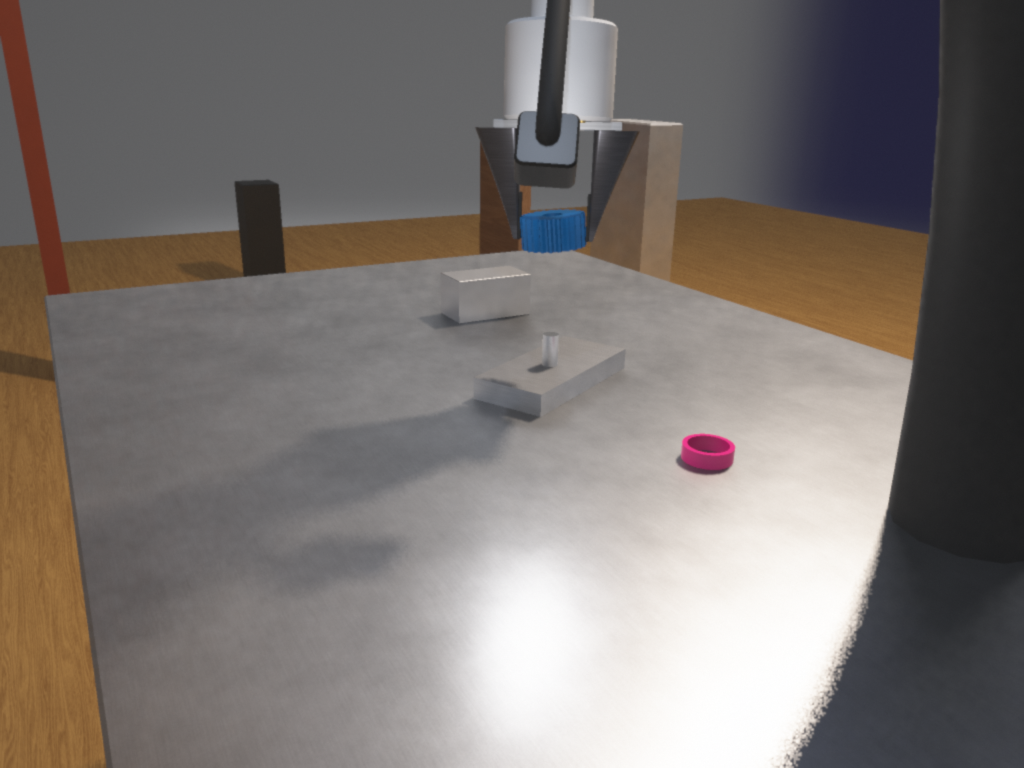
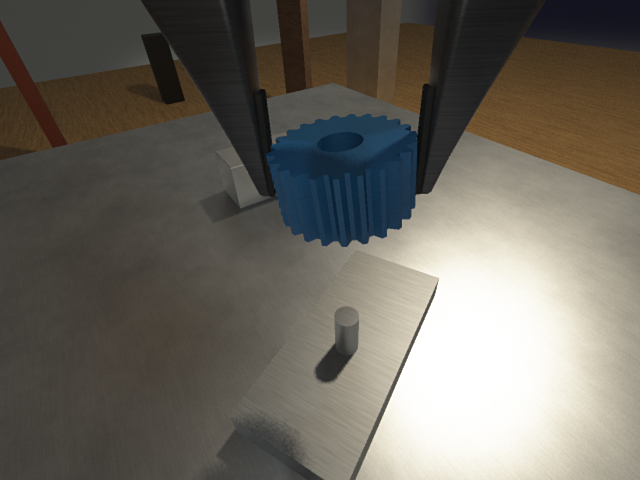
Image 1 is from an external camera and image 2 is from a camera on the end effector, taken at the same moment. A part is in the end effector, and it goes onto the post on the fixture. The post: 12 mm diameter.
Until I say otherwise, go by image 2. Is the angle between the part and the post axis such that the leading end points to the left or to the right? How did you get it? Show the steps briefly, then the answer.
Leading end at (347, 203)
20 mm back along its center line: (341, 150)
If it were straight, that would be at (347, 150)
The difference has a component of 5.9 px to the left
At about 3.19 px/mm, that's 5.9 / 3.19 = 1.8 mm
Its top leans asin(1.8 / 20) = 5° that way, so its leading end points to the right
Final answer: Right
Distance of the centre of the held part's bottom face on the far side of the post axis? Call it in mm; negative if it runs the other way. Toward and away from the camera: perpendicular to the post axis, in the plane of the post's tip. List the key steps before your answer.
Image 2: leading end at (347, 203), post at (346, 316)
Image 1: leading end at (554, 246), post at (550, 334)
Let g be the gap along the axis, d the offset away from image 2's camera, and s the offset to the right in image 2
s ≈ 0.3 mm
In image 2 it looks 38.5 mm out along the axis: 0.62 g + 0.79 d = 38.5
In image 1 it looks 62.7 mm out along the axis: 0.96 g + 0.29 d - 0.02 s = 62.7
Solving: g = 66.3 mm, d = -3.3 mm
Final answer: -3.3
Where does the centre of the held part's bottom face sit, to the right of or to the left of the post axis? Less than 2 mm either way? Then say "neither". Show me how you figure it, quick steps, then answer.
Leading end at (347, 203), post at (346, 316)
Gap along the axis ≈ 66.6 mm
Pushed straight on, it lands at (347, 321)
Its miss has a component of 0.6 px to the right
Scale that way ≈ 2.1 px/mm
Offset = 0.6 / 2.1 = 0.3 mm
Final answer: neither
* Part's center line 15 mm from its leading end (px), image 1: (553, 225)
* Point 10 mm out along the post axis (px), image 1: (551, 321)
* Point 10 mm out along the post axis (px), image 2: (346, 302)
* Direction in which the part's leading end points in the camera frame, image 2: [0.13, 0.77, 0.63]
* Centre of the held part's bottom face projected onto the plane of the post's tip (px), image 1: (551, 335)
